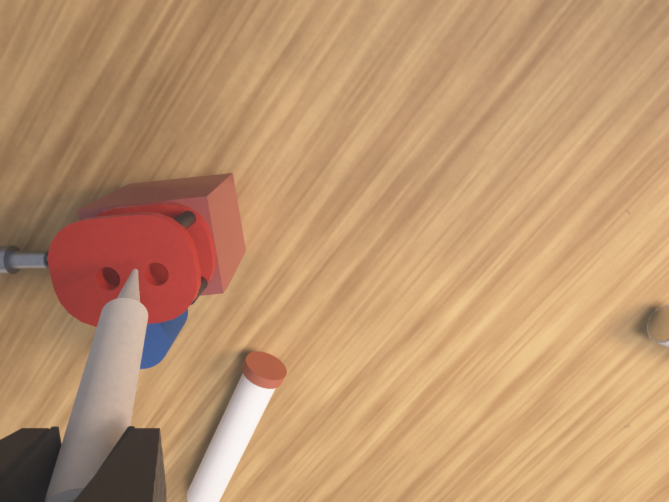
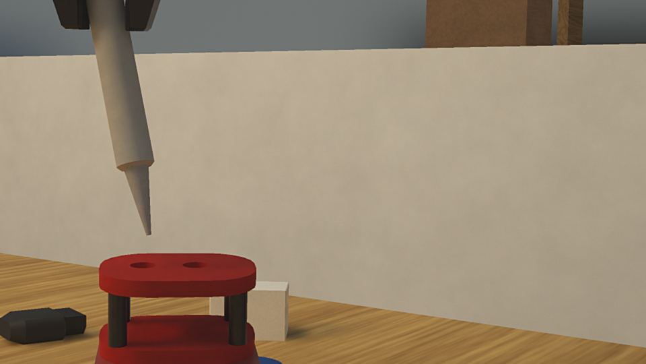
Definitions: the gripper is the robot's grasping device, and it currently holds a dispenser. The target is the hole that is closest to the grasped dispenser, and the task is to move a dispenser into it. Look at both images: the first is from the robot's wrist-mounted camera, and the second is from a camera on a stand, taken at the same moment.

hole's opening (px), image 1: [156, 274]
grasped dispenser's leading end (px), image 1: [135, 270]
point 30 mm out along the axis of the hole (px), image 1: [110, 312]
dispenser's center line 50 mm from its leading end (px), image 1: [102, 414]
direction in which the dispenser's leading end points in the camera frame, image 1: [-0.22, -0.51, 0.83]
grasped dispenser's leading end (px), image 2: [148, 234]
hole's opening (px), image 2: [143, 265]
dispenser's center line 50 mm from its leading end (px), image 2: [116, 60]
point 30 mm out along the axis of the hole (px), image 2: [143, 158]
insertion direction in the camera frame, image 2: [-0.03, 0.99, 0.15]
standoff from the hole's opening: 9 mm
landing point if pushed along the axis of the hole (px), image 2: [148, 268]
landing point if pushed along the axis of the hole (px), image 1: [148, 261]

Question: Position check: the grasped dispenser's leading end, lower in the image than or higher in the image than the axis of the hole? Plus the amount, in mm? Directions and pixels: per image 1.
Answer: higher, 4 mm

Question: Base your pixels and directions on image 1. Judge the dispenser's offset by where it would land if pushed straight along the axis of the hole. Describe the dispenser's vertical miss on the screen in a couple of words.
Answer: Too far up

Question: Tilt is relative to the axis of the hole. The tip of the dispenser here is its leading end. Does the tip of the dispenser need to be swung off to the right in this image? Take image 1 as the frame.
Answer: Yes.

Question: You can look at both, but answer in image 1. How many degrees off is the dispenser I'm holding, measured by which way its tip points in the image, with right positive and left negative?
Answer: -13°

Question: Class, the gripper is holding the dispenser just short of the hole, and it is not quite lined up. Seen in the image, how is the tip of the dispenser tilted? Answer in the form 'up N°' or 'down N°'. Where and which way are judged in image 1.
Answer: up 16°

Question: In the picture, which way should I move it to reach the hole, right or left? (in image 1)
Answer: right

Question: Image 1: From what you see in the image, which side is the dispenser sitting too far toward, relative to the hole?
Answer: The left

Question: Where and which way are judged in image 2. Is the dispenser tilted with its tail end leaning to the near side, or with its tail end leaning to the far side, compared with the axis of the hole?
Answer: far side
